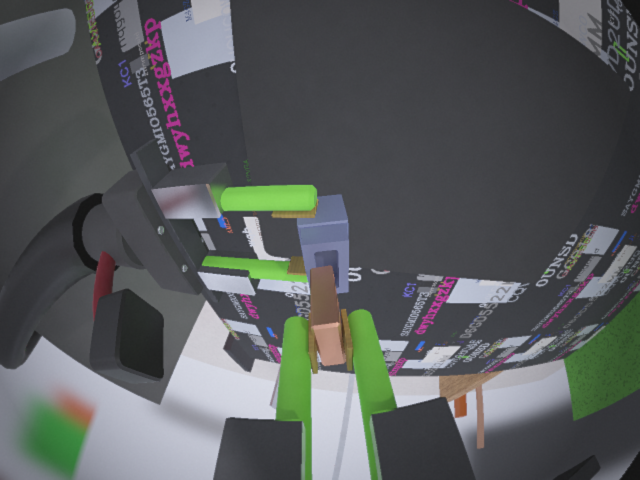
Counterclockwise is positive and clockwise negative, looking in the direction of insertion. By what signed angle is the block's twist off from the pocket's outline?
+4°
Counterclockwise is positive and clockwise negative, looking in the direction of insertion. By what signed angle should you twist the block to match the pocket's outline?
-4°
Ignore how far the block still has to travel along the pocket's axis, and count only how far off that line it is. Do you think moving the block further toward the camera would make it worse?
No
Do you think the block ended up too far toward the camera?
No
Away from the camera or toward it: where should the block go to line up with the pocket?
Toward it
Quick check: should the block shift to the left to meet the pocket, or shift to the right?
It should shift to the right.
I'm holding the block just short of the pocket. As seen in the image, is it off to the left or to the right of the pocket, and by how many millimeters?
To the left, 2 mm
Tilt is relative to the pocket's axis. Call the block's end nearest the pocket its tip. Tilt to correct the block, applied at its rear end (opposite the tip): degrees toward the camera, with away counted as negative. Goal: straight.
-11°
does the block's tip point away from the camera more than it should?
yes
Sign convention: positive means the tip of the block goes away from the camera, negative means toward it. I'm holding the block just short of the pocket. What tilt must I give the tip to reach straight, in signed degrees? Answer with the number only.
-11
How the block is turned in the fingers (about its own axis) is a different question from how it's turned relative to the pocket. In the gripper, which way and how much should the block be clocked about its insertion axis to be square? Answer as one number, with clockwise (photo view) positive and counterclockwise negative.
4°
